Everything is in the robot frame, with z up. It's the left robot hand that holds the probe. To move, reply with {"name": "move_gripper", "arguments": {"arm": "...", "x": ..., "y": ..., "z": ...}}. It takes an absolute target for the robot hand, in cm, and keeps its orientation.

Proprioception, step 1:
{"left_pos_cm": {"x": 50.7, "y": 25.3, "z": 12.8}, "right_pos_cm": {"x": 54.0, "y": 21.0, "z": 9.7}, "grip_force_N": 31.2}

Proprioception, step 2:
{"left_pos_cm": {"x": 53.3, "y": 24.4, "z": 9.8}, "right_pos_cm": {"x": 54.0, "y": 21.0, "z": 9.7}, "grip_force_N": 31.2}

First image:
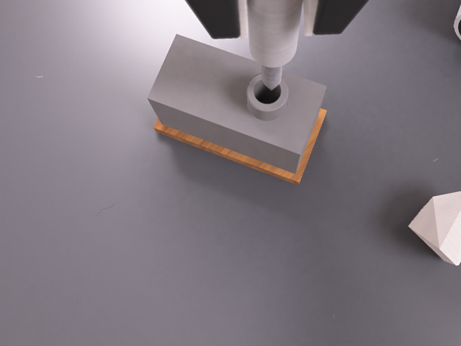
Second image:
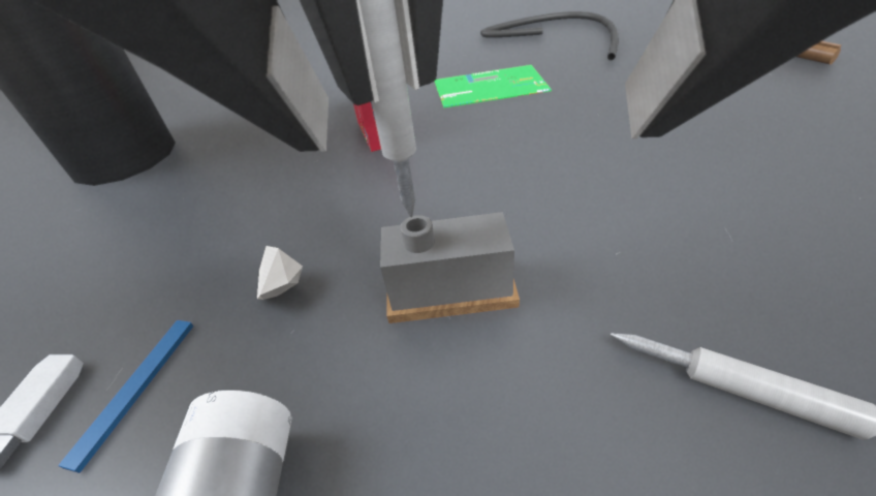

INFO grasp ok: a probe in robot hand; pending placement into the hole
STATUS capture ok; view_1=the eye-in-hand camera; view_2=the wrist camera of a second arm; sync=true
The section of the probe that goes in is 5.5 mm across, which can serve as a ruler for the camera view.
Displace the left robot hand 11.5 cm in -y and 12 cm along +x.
{"name": "move_gripper", "arguments": {"arm": "left", "x": 65.3, "y": 12.9, "z": 9.8}}

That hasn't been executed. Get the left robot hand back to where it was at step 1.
{"name": "move_gripper", "arguments": {"arm": "left", "x": 50.7, "y": 25.3, "z": 12.8}}
